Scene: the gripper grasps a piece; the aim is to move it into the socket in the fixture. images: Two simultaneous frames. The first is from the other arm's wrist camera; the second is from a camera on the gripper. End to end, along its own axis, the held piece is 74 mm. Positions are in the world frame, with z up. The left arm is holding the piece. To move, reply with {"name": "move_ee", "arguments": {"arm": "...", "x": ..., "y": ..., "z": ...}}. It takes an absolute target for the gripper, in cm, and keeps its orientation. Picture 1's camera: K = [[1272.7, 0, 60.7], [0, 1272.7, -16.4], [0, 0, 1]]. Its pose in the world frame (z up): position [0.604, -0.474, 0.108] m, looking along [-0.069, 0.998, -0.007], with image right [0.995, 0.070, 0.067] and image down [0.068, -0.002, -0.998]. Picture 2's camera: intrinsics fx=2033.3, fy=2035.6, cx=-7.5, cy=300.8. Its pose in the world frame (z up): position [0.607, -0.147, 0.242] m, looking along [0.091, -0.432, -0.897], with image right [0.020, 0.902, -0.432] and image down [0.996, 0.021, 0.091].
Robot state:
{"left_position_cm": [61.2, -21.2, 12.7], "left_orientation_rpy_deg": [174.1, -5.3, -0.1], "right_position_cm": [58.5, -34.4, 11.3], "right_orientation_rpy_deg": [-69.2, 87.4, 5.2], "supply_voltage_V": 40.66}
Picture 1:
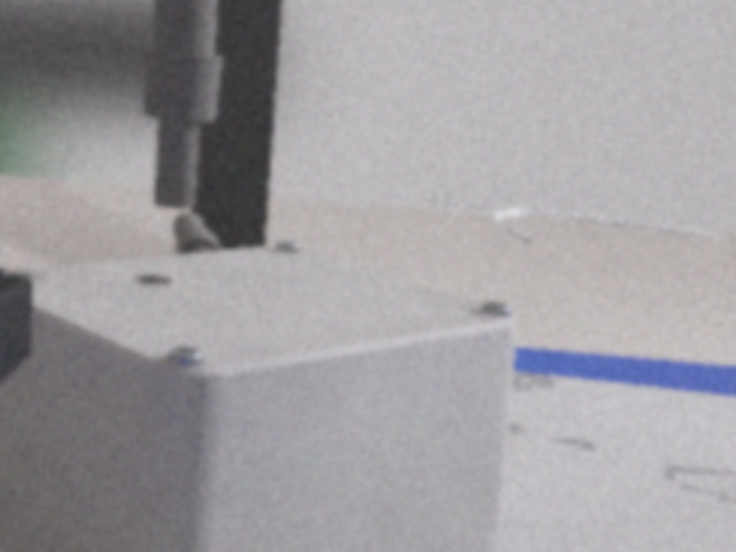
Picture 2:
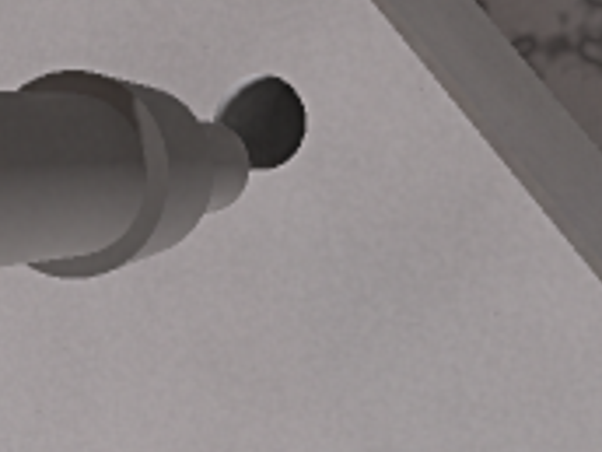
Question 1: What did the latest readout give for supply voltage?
40.66 V
